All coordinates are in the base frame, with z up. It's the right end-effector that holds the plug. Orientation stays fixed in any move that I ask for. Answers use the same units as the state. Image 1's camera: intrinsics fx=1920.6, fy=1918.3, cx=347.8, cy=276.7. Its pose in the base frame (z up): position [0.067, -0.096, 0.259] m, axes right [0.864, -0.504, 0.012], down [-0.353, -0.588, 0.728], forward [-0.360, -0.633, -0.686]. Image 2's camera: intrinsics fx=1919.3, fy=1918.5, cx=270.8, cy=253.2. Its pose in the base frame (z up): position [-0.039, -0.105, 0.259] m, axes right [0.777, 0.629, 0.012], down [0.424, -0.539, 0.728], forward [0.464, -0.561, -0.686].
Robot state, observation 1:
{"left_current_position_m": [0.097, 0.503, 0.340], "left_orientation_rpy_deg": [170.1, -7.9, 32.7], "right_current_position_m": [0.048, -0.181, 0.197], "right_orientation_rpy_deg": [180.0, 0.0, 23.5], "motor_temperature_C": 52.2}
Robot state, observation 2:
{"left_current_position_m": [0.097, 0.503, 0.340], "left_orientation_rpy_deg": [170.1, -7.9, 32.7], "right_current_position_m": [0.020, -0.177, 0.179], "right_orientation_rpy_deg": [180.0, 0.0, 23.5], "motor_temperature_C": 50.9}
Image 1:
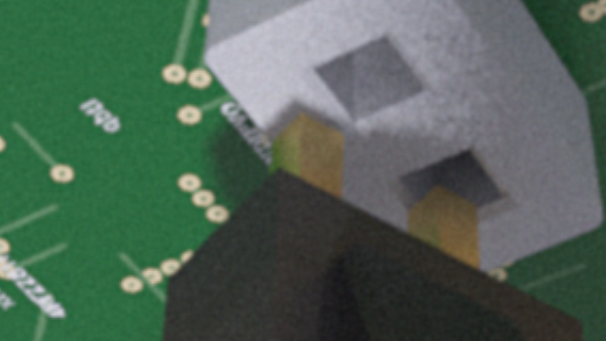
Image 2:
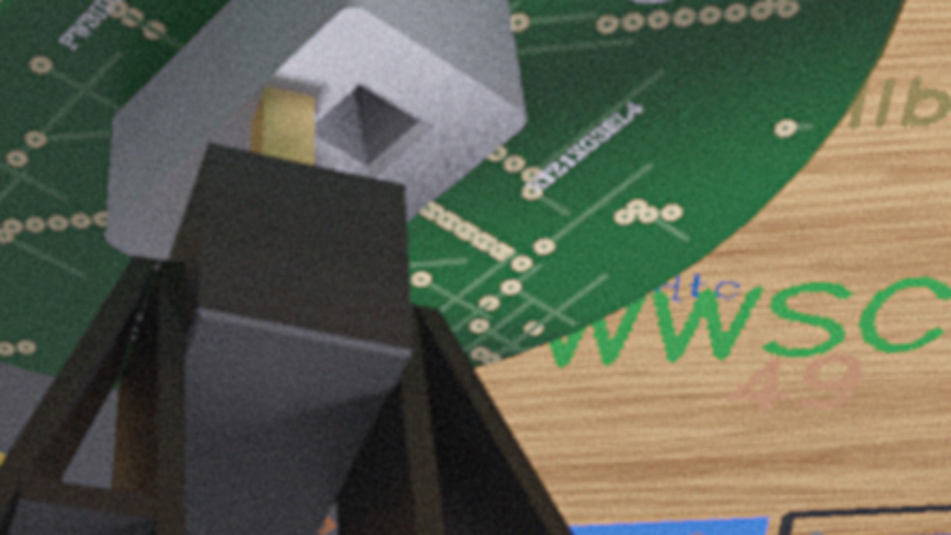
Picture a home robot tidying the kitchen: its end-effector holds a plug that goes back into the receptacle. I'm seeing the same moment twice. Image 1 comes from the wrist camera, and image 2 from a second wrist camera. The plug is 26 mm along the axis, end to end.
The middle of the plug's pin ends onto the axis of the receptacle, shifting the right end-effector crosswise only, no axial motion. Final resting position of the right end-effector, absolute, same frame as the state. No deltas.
[0.024, -0.176, 0.179]

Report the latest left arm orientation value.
[170.1, -7.9, 32.7]

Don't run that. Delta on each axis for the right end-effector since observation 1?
[-0.028, 0.004, -0.018]
